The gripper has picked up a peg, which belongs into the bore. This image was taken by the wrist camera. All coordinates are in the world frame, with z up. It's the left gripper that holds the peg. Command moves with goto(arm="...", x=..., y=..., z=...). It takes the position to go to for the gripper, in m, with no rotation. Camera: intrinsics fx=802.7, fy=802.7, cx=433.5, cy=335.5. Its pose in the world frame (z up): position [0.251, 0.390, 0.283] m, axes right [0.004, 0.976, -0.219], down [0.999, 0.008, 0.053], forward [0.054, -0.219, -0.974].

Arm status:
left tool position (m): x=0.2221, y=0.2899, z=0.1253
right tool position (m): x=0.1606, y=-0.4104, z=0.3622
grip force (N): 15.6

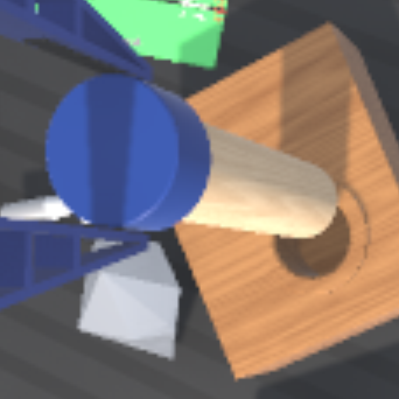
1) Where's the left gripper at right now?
x=0.2221, y=0.2899, z=0.1253
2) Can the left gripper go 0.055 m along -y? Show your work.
Now at x=0.2221, y=0.2899, z=0.1253
Move by x=0.0000, y=-0.0550, z=0.0000
x: 0.2221 + 0.0000 = 0.2221
y: 0.2899 - 0.0550 = 0.2349
z: 0.1253 + 0.0000 = 0.1253
Final answer: goto(arm="left", x=0.2221, y=0.2349, z=0.1253)
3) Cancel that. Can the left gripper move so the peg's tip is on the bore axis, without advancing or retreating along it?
goto(arm="left", x=0.2330, y=0.2906, z=0.1253)
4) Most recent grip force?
15.6 N
